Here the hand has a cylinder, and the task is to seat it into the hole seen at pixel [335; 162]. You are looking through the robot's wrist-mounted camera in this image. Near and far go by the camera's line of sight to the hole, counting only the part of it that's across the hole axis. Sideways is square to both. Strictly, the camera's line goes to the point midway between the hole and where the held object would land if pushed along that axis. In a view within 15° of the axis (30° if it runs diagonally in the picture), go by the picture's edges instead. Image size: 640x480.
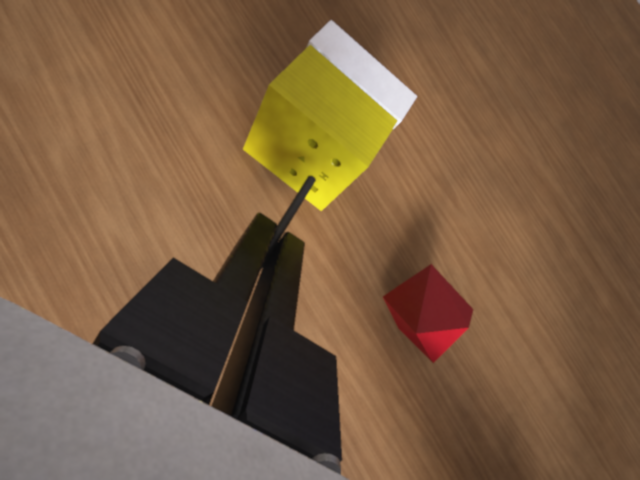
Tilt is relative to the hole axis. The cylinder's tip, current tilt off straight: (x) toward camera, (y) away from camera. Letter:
x
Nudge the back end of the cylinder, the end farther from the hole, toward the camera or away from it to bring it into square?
Toward the camera
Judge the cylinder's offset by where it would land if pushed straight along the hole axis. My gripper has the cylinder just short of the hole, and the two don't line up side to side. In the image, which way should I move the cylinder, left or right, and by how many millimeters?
Right, 4.7 mm
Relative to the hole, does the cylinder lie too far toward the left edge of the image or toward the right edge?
It lies too far toward the left edge.
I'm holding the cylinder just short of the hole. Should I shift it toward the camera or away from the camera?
I should shift it toward the camera.
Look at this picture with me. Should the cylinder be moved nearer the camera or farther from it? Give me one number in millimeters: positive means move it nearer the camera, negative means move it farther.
+3.0 mm
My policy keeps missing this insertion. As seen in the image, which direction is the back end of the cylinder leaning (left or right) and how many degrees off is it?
Right, 4 degrees
